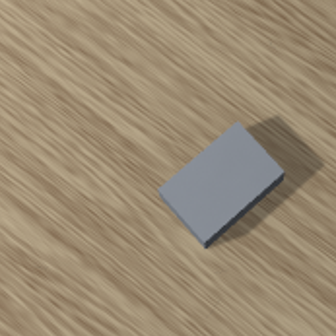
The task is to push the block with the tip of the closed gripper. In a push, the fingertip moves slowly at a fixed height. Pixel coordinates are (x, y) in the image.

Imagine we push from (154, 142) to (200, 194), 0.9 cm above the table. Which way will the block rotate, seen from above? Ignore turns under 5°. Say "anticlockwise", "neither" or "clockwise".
anticlockwise
